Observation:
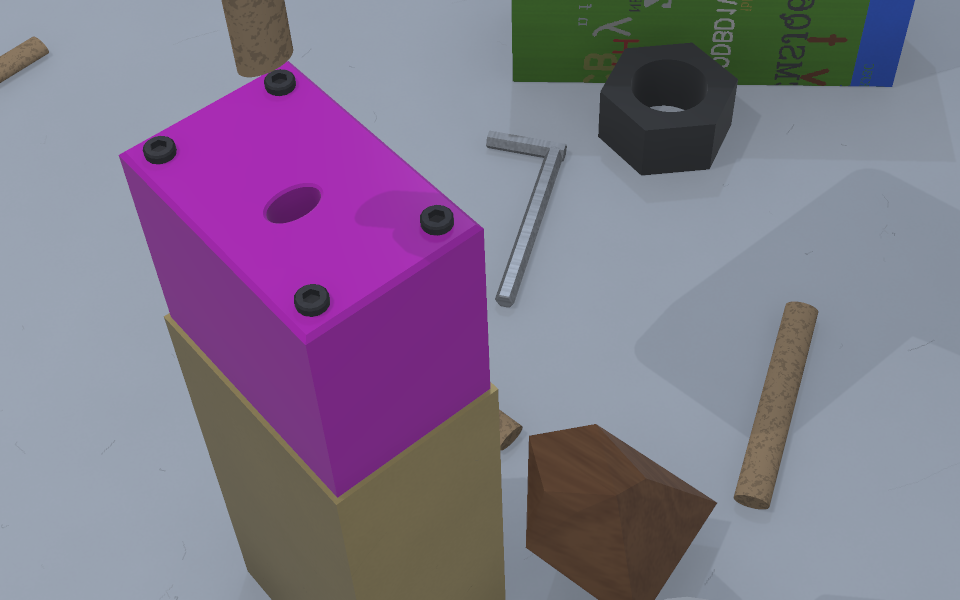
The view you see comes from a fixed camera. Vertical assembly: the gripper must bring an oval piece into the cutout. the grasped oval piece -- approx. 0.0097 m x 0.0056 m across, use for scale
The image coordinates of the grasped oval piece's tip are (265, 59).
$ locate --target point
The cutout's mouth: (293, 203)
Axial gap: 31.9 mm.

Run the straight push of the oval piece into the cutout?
Yes. It's lined up and straight, so push it straight in.

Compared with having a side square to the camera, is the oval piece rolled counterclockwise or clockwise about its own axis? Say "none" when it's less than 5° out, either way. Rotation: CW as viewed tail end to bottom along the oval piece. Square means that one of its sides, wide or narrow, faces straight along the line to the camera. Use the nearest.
Counterclockwise
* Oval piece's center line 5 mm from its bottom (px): (260, 34)
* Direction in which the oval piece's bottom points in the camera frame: [0.03, 0.62, 0.78]
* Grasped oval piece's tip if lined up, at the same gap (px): (265, 60)
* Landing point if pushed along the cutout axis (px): (293, 202)
